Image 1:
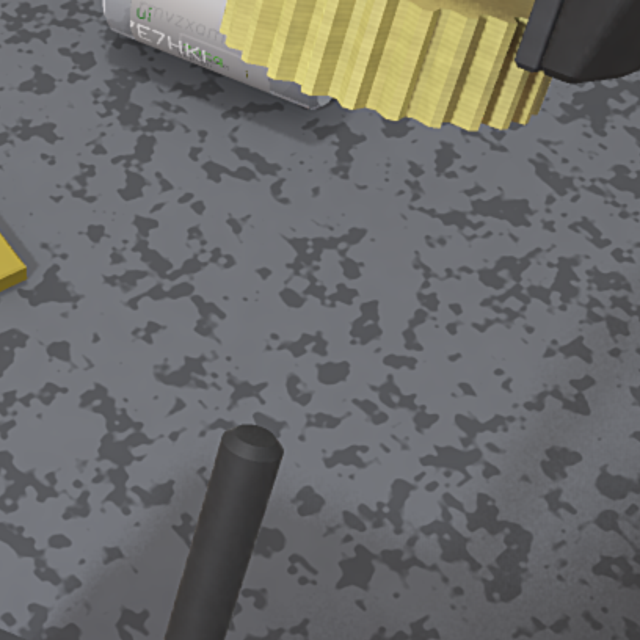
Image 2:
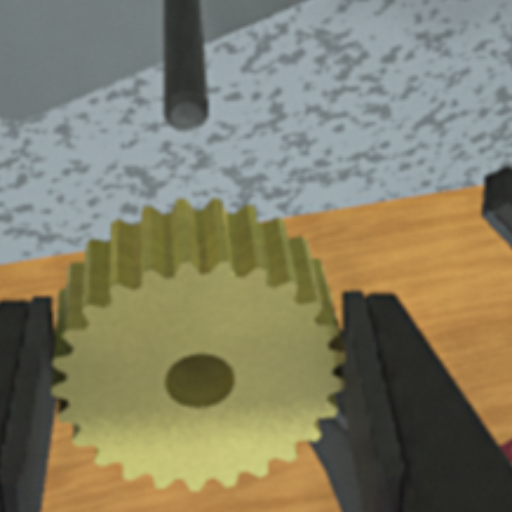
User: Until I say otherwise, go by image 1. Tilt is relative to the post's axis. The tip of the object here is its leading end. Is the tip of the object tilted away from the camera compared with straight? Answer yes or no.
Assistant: yes
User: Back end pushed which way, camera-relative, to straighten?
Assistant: Away from the camera.
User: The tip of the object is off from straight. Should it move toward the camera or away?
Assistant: toward
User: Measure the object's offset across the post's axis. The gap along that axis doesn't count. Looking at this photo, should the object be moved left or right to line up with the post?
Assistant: It should be moved left.
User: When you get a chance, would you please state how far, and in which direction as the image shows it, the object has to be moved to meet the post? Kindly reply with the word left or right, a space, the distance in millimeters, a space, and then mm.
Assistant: left 1 mm
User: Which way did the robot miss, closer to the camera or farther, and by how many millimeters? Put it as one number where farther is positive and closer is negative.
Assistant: +2 mm
